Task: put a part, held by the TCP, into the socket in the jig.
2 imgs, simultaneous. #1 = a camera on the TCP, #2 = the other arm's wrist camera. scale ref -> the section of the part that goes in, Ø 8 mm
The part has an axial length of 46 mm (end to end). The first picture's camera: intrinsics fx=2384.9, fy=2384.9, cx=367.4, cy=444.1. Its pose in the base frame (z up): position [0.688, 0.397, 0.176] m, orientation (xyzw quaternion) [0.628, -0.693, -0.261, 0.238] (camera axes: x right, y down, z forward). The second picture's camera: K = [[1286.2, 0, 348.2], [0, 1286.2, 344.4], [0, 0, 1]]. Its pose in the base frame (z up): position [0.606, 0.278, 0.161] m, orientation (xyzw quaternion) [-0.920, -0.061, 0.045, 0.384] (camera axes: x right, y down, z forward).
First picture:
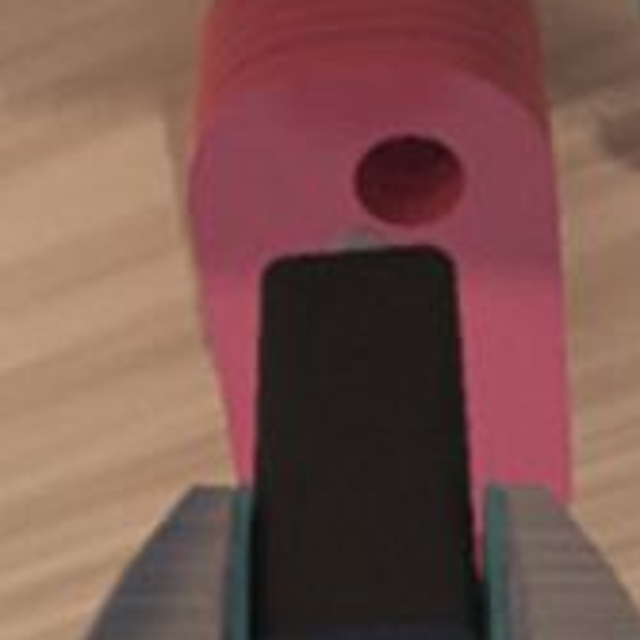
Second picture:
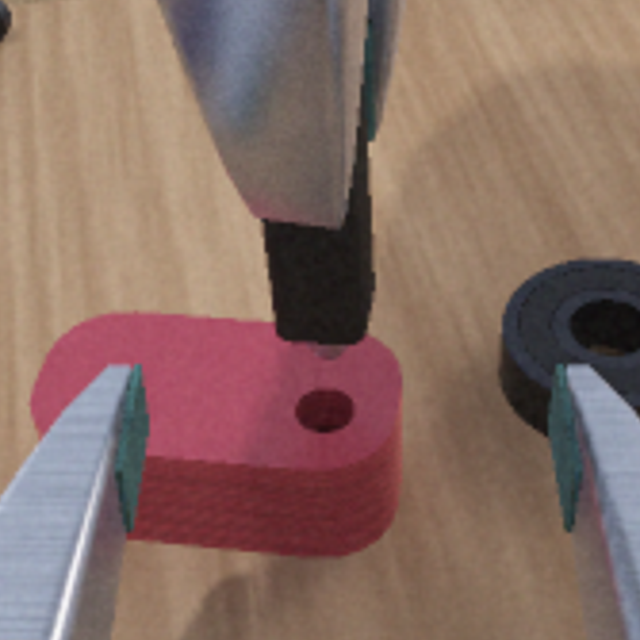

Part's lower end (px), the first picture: (361, 248)
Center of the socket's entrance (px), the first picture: (409, 181)
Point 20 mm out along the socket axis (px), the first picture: (413, 341)
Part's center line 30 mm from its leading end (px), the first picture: (366, 523)
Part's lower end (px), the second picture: (329, 349)
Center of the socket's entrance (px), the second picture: (325, 410)
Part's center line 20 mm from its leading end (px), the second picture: (320, 244)
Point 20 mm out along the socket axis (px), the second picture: (317, 311)
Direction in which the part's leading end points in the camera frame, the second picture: [0.05, 0.71, 0.71]
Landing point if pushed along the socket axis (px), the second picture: (332, 392)
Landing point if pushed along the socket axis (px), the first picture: (361, 180)

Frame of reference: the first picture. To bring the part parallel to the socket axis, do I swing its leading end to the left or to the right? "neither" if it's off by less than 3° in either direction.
neither

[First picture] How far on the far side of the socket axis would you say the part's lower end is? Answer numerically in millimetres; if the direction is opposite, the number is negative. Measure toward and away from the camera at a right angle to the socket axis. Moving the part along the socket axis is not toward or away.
0
